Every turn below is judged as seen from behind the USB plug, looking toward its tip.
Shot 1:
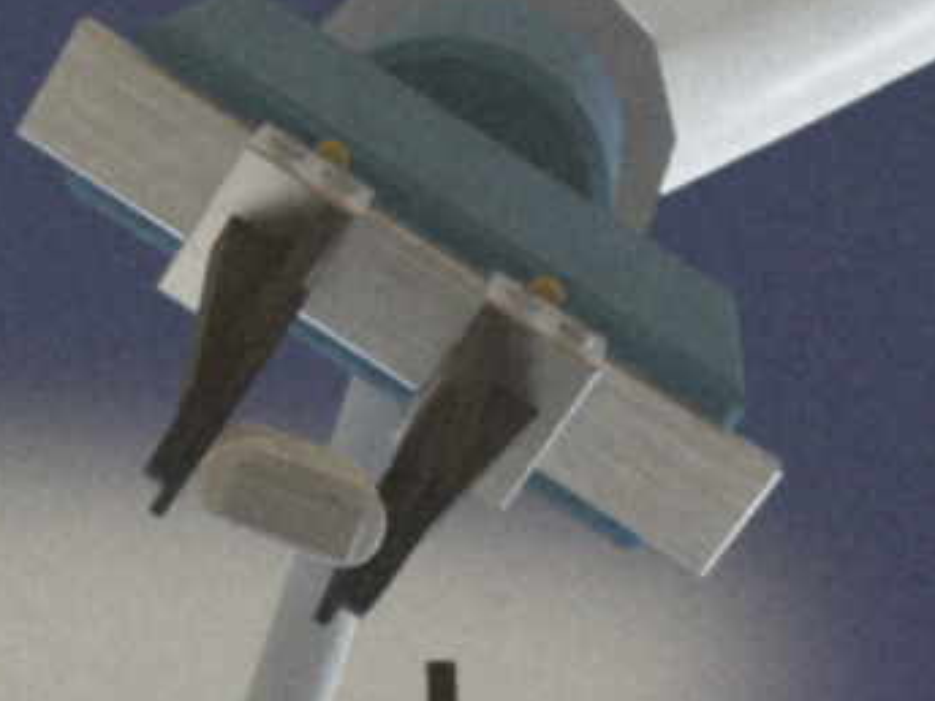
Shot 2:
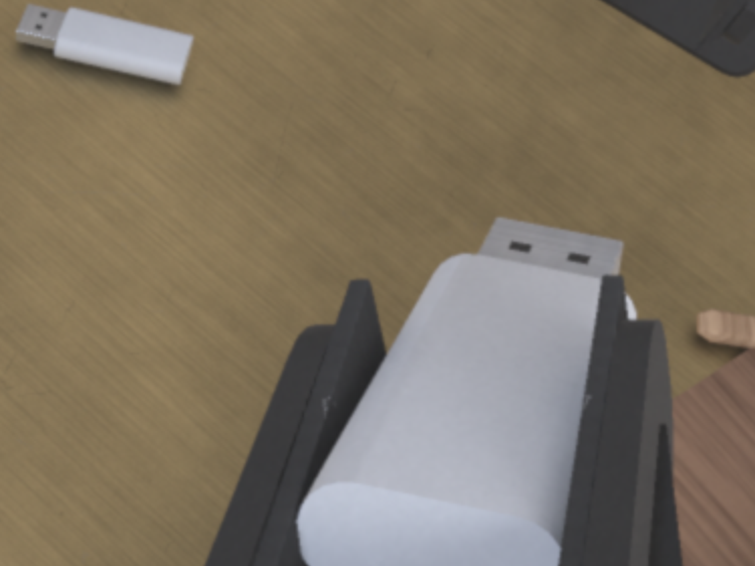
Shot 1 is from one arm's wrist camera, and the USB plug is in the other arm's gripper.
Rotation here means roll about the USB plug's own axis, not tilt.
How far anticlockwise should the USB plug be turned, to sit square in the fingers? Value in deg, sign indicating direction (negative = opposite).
13
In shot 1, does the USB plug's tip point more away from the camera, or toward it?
toward
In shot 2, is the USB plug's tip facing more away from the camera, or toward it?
away
